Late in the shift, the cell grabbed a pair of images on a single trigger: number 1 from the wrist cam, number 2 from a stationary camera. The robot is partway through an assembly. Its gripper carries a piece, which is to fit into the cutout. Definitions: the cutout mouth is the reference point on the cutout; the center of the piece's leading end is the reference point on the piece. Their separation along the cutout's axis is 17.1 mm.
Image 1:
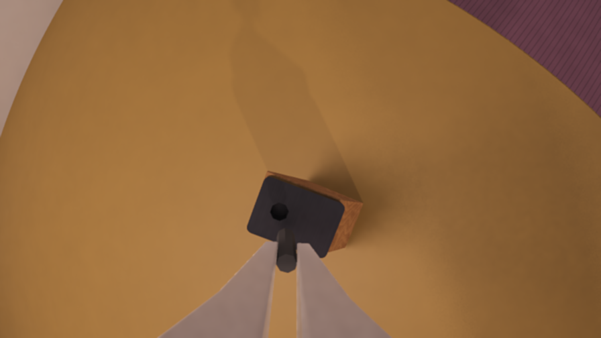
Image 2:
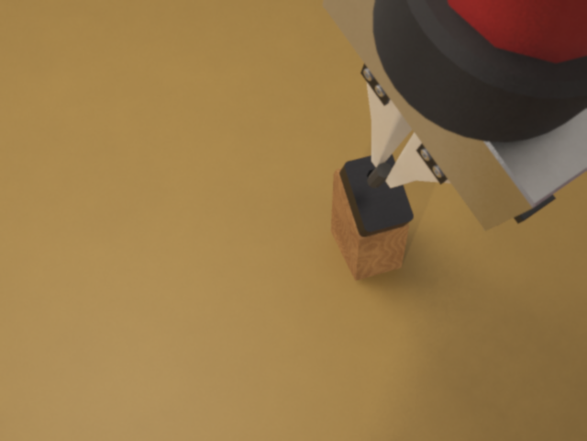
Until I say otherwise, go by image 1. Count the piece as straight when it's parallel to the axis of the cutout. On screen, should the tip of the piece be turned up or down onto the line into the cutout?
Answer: down
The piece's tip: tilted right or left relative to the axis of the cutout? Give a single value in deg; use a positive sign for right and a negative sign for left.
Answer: -2
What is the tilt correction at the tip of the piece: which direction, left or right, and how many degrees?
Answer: Right, 2°
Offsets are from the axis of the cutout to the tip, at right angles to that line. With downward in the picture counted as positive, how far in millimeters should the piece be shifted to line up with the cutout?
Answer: -9.3 mm
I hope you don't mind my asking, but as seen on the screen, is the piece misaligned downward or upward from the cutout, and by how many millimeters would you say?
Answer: Downward, 9.3 mm
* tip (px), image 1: (285, 236)
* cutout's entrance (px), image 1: (279, 211)
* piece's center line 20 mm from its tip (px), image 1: (286, 253)
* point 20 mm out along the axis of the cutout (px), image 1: (277, 218)
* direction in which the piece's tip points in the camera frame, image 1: [-0.06, -0.18, 0.98]
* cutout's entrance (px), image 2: (374, 176)
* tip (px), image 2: (374, 181)
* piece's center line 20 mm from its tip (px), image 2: (380, 173)
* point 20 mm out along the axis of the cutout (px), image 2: (383, 166)
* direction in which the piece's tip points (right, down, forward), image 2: [-0.05, 0.14, 0.99]
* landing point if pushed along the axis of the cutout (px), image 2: (367, 189)
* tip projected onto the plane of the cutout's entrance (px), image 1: (286, 228)
